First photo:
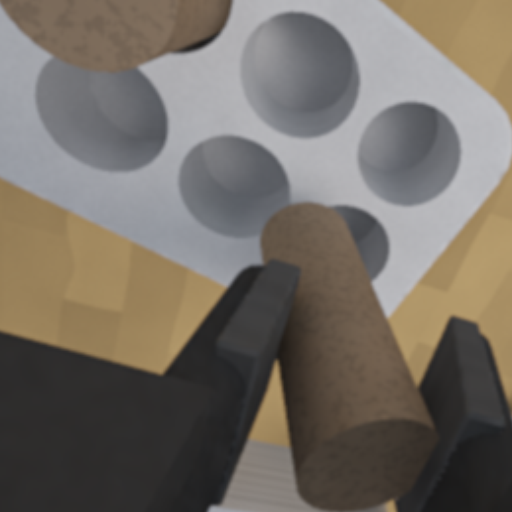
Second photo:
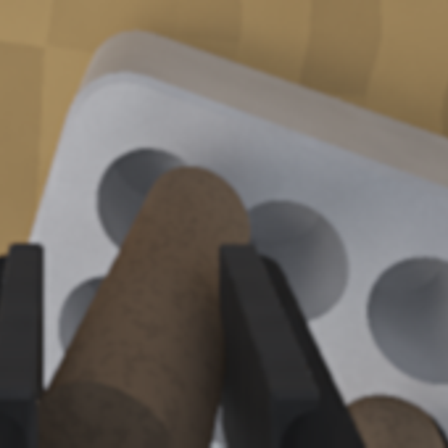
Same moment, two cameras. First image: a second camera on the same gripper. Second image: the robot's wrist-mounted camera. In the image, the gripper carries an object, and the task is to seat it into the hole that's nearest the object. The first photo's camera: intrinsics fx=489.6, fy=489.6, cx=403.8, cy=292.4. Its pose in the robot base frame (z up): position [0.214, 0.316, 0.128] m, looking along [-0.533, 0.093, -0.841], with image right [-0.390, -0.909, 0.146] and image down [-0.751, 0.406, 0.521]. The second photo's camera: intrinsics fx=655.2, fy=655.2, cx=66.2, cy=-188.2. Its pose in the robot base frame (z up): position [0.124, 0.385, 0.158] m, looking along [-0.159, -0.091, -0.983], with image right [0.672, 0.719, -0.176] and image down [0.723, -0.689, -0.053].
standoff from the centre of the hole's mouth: 0.19 cm
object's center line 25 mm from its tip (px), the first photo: (327, 316)
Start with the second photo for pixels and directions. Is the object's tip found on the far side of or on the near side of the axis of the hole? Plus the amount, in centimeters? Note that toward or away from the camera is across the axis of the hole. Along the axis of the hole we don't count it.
far side, 0.04 cm
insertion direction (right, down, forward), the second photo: [0.18, 0.05, 0.98]
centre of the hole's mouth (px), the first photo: (342, 250)
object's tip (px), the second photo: (197, 220)
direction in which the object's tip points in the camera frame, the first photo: [-0.30, -0.59, 0.75]
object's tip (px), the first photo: (305, 242)
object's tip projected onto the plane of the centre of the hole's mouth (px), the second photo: (196, 214)
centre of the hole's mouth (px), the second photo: (152, 206)
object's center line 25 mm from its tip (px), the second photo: (168, 302)
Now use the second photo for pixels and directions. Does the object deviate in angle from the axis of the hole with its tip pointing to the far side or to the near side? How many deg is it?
far side, 2 degrees
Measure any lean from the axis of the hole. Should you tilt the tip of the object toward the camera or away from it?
toward
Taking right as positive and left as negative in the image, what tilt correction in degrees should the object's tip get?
-11°
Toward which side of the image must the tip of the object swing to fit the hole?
Left
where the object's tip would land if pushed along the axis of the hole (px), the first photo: (306, 238)
